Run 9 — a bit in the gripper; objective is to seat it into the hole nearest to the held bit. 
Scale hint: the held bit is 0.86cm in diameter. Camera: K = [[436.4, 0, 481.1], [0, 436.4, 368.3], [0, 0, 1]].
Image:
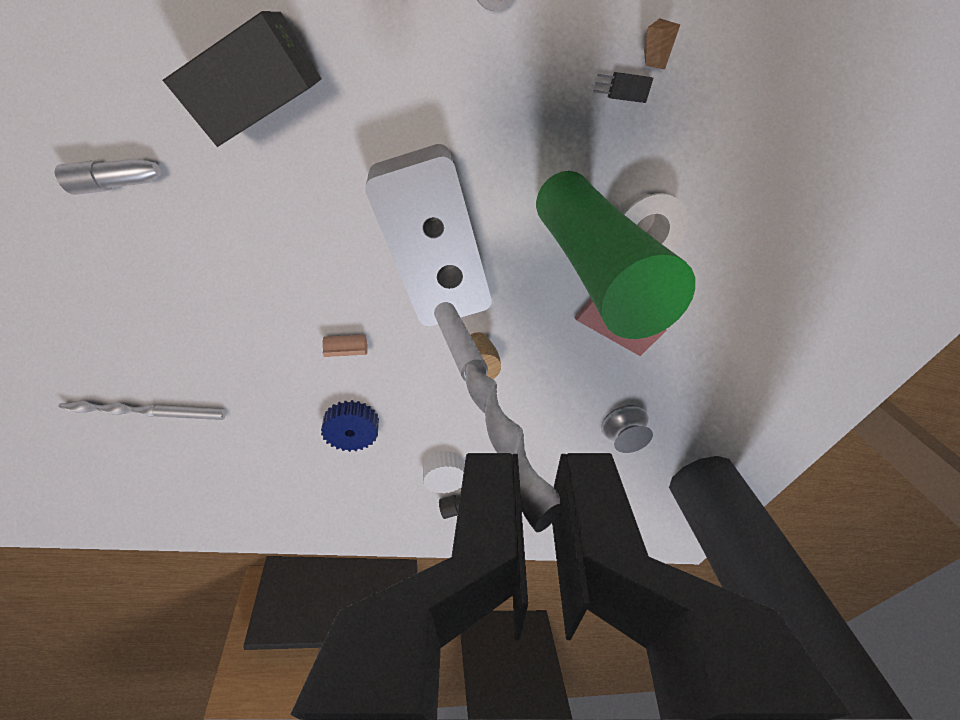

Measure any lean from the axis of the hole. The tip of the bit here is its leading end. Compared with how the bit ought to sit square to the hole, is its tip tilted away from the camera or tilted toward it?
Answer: Away from the camera
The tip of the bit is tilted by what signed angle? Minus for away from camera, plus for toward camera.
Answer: -6°
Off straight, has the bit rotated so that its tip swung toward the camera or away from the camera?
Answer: Away from the camera
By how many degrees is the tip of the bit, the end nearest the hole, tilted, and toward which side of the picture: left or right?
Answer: 9° to the left
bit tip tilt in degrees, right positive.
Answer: -9
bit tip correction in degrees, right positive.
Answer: 9
